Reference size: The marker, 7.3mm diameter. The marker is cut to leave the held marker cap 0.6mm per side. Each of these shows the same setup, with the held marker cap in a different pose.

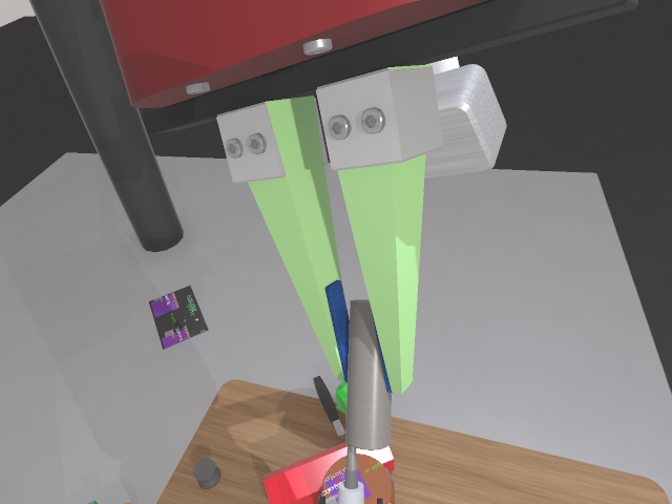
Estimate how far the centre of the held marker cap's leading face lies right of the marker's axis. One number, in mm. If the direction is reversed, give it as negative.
4.1
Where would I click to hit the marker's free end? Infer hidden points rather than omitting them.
(352, 444)
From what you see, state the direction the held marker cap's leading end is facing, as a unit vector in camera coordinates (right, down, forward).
[-0.04, 1.00, -0.03]

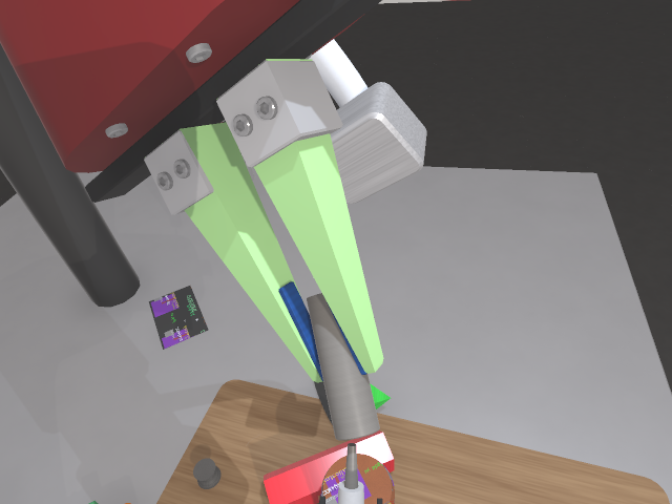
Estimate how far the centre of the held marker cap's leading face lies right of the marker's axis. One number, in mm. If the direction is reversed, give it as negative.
1.5
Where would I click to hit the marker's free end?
(352, 444)
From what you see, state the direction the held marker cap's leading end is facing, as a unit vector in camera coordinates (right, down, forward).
[0.22, 0.96, -0.20]

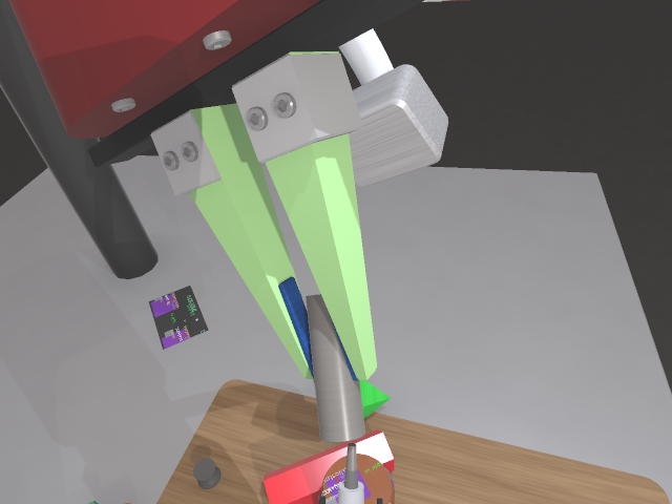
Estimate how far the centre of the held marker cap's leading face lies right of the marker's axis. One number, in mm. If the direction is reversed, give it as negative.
-2.4
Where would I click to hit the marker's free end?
(352, 444)
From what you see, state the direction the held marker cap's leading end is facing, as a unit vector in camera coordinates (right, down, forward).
[0.11, 0.99, -0.11]

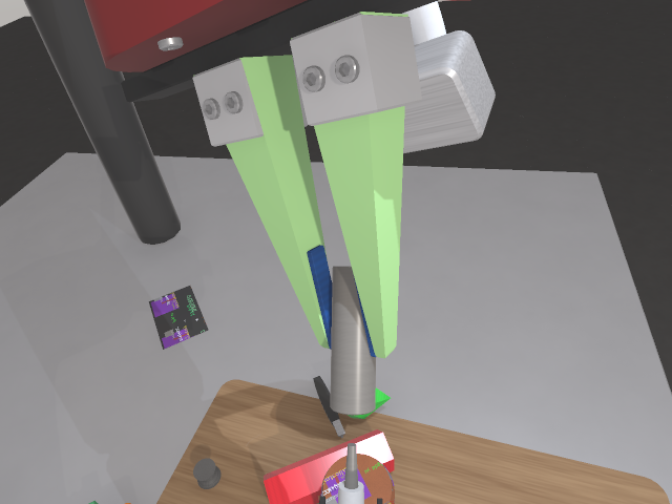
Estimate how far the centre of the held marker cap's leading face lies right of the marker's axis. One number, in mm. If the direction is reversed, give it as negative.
0.0
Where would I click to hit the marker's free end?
(352, 444)
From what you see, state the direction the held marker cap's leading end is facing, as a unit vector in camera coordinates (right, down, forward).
[-0.02, 1.00, -0.01]

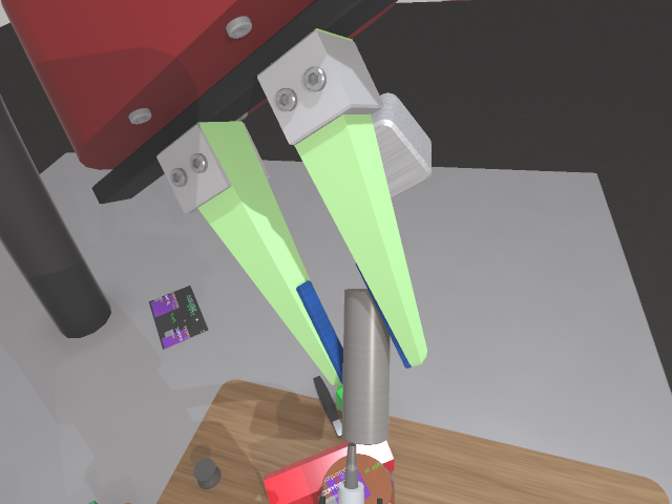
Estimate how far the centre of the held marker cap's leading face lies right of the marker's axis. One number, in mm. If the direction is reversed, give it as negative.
3.3
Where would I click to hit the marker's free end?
(352, 444)
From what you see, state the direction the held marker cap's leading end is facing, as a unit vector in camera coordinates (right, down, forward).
[-0.02, 1.00, -0.01]

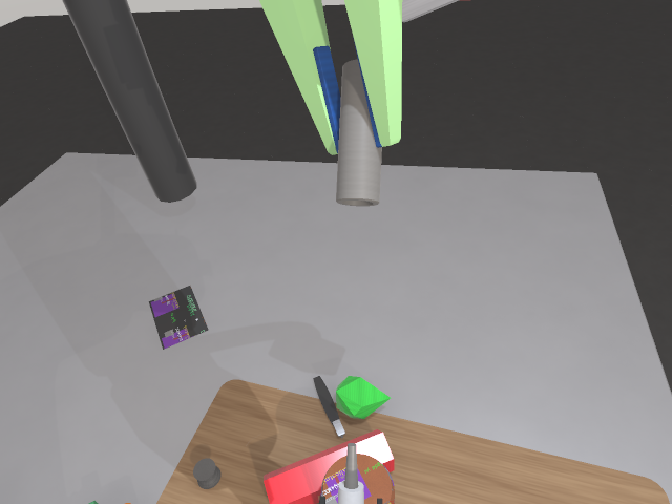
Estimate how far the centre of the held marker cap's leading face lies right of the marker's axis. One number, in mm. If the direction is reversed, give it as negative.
0.4
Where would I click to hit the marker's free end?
(352, 444)
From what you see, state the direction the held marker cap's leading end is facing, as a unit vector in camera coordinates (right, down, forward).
[-0.05, 1.00, -0.05]

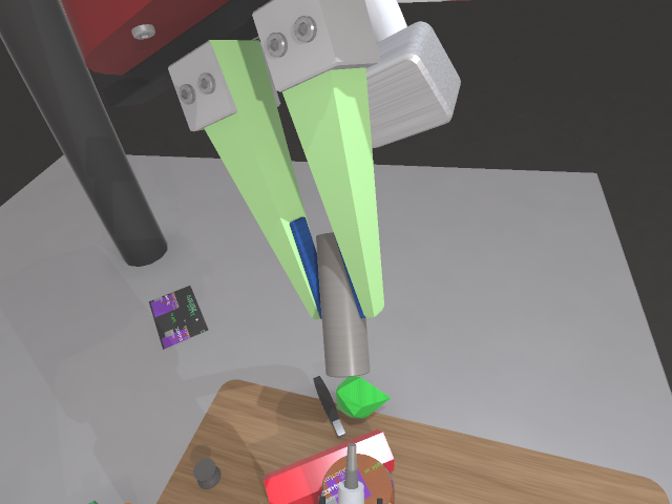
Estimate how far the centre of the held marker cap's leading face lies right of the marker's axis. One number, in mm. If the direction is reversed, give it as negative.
-1.3
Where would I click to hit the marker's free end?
(352, 444)
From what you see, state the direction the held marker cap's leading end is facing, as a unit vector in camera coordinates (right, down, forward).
[0.08, 0.99, -0.09]

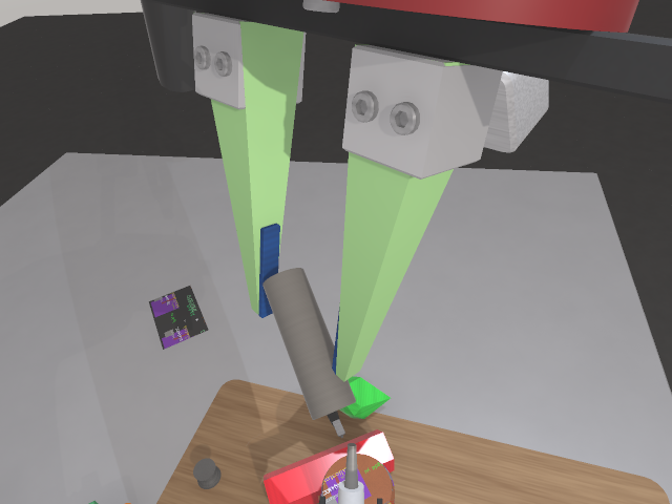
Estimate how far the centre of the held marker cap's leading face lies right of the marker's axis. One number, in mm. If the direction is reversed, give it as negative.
-4.5
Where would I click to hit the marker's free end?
(352, 444)
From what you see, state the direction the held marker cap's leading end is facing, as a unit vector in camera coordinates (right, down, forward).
[0.38, 0.88, -0.28]
